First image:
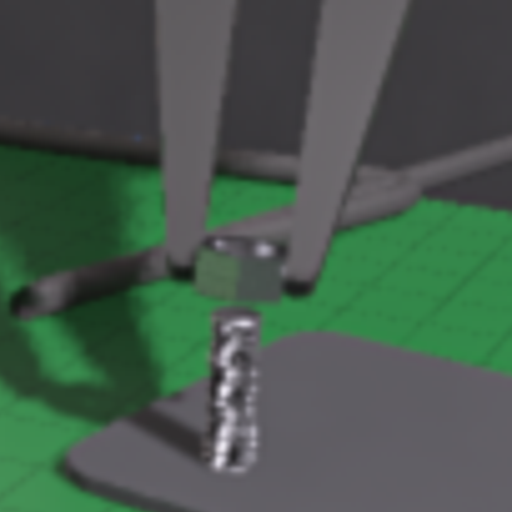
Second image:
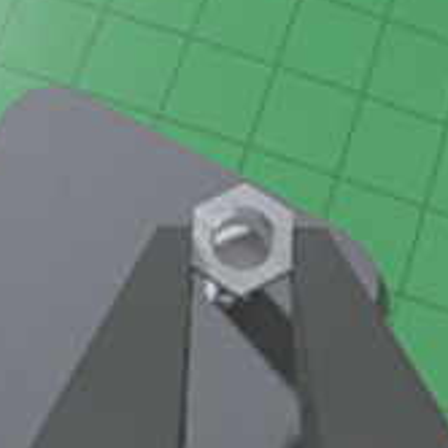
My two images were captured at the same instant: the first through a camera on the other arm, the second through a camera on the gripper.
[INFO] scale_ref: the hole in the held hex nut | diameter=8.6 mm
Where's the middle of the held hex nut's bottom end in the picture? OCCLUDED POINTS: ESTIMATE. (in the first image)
x=238, y=293

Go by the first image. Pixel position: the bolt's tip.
x=237, y=313

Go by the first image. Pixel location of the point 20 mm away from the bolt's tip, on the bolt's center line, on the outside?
x=246, y=179

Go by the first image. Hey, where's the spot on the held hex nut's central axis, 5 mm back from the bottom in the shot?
x=242, y=259

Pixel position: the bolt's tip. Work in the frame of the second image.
x=239, y=251

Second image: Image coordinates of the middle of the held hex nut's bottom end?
x=241, y=246

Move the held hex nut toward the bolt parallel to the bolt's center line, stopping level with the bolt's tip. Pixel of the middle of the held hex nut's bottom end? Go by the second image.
x=239, y=251

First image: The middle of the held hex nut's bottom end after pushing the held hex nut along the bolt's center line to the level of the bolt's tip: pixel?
x=237, y=313

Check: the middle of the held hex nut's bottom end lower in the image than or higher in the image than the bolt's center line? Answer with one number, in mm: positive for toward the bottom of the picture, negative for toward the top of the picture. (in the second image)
0
